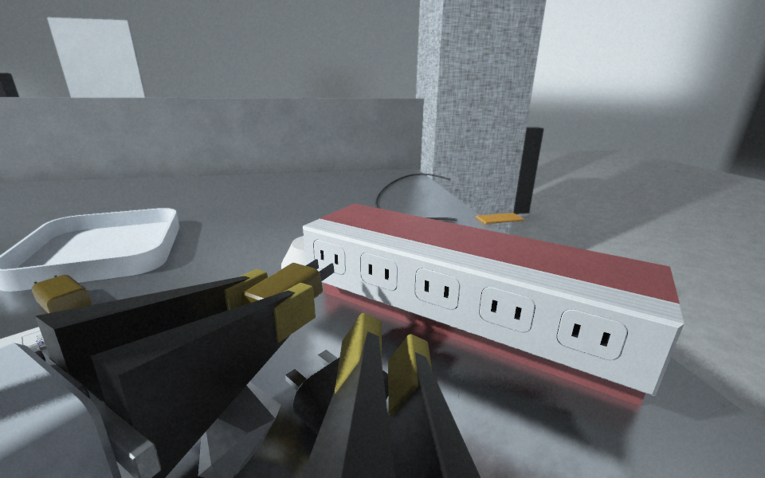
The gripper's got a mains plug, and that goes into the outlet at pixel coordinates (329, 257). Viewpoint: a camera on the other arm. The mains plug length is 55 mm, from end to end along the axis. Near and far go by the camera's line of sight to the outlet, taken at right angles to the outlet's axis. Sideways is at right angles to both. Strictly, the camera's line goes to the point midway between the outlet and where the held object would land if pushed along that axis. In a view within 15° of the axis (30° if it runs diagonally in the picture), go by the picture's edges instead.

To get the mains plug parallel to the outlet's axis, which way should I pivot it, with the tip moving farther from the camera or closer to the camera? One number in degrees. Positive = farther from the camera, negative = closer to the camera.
+2
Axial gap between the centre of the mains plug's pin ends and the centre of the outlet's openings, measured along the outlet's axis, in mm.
21 mm
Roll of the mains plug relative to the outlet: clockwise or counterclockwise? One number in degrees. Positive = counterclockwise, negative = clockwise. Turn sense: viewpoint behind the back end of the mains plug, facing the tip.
+2
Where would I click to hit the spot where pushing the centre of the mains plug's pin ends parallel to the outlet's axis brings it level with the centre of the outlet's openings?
(345, 253)
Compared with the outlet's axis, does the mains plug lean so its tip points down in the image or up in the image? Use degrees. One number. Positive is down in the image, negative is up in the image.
-3
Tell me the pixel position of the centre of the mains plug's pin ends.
(325, 265)
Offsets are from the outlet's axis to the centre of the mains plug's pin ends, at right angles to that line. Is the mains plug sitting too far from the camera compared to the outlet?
No
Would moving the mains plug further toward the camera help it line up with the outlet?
No
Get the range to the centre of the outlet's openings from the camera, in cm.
26.0 cm
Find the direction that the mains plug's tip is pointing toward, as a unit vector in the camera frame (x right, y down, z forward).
[0.52, -0.38, 0.77]
